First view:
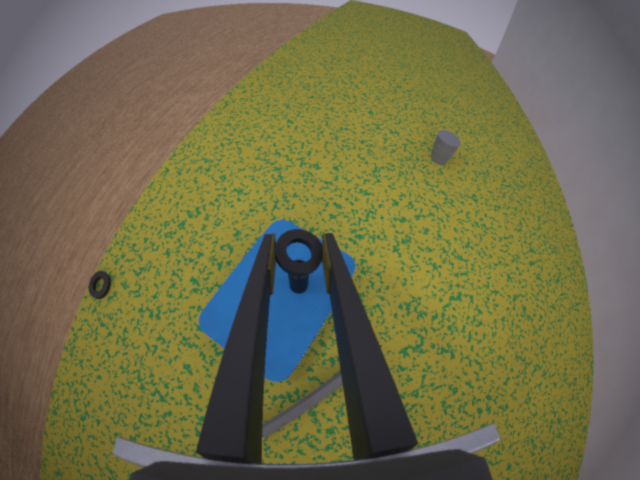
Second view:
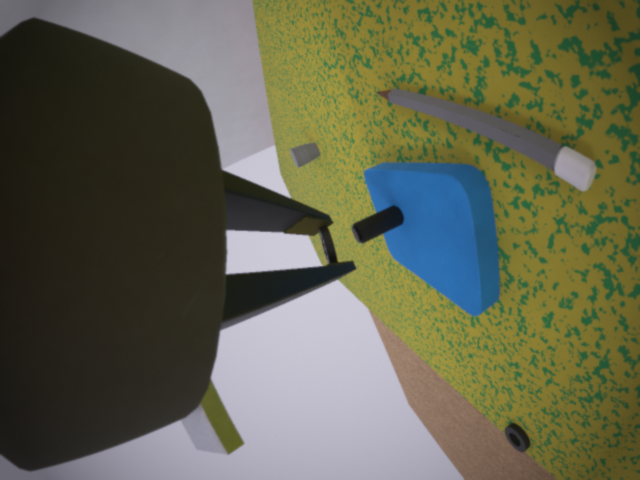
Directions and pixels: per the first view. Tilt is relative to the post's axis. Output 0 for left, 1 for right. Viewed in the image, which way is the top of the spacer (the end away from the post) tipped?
1
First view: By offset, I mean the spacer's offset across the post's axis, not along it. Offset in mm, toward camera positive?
-1.9 mm
